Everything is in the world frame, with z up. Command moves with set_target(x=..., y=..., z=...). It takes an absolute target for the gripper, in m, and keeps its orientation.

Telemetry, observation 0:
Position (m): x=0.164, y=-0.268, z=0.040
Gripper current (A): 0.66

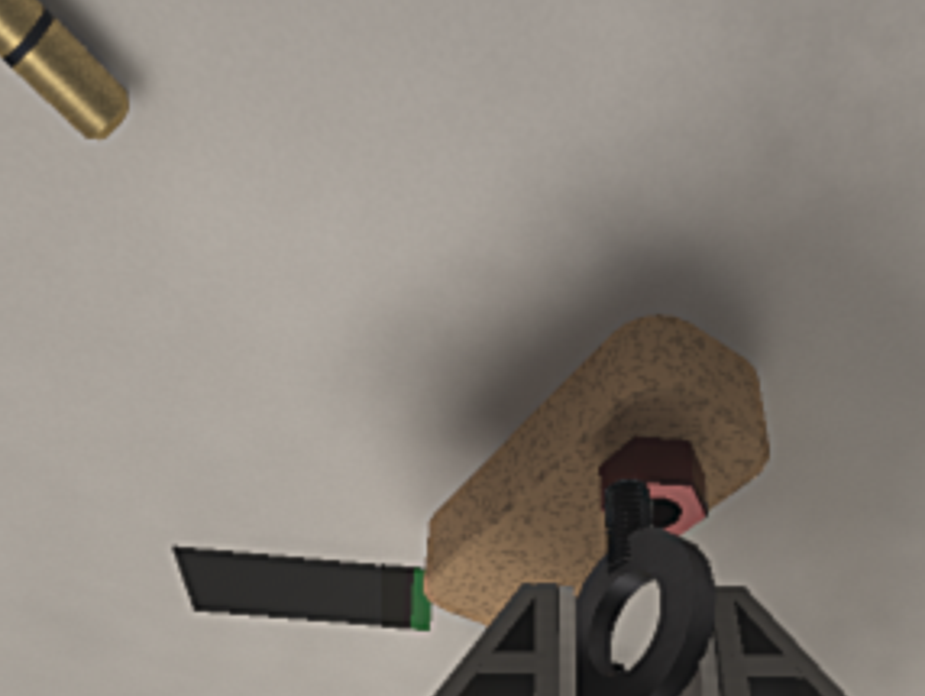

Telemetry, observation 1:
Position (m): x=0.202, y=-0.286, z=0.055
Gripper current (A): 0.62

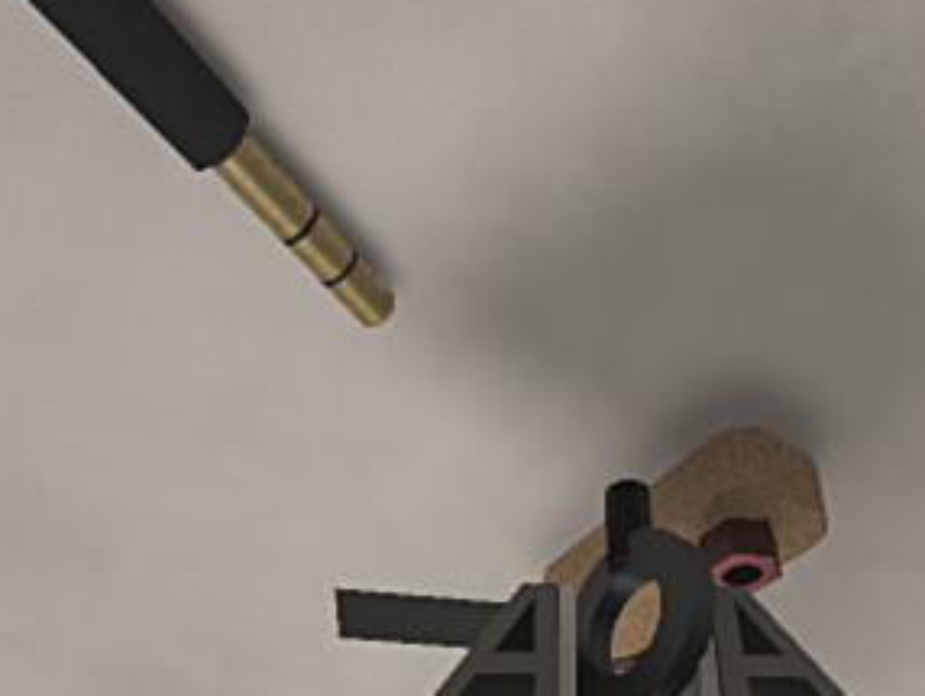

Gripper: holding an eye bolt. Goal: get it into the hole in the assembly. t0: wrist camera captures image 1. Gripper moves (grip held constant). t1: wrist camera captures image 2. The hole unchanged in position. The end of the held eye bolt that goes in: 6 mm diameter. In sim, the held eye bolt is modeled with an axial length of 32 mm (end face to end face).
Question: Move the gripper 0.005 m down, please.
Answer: set_target(x=0.202, y=-0.286, z=0.050)

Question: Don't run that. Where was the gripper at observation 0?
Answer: x=0.164, y=-0.268, z=0.040
